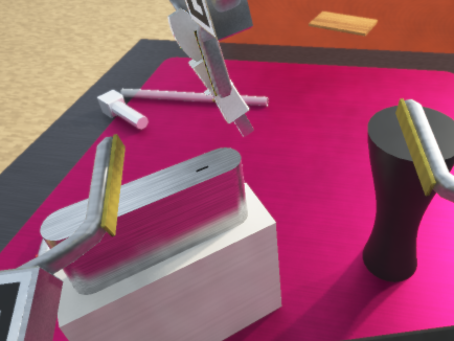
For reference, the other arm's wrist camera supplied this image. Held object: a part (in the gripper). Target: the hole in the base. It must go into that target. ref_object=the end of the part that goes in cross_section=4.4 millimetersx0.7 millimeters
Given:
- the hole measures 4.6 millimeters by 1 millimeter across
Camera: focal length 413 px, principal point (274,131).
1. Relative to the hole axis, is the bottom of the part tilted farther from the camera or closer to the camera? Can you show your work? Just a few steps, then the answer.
If it were straight, the part would be seen about 53° from end-on
It's seen about 48° from end-on
Its rear end leans 53 - 48 = 5° closer to the camera, so its bottom points farther from the camera
Answer: farther
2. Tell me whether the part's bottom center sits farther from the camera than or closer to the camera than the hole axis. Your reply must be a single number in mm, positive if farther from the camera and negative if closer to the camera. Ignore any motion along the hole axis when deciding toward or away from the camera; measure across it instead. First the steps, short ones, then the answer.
Bottom at (248,133), hole at (202,168)
Gap along the axis ≈ 11.7 mm
Pushed straight in, it lands at (251,159)
Its miss has a component of 0.8 px farther from the camera
Scale that way ≈ 1.92 px/mm
Offset = 0.8 / 1.92 = 0.4 mm
Answer: +0.4
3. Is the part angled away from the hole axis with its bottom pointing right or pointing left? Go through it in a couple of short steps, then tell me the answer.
Bottom at (248,133)
30 mm back along its center line: (207,64)
If it were straight, that would be at (239,50)
The difference has a component of 34.7 px left
At about 3.55 px/mm, that's 34.7 / 3.55 = 9.8 mm
Its rear end leans asin(9.8 / 30) = 19° that way, so its bottom points right
Answer: right
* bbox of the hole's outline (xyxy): [195, 165, 208, 172]
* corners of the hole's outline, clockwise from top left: (195,170), (207,165), (208,167), (196,172)
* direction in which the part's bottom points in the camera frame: [0.35, 0.64, 0.68]
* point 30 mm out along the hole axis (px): (186,94)
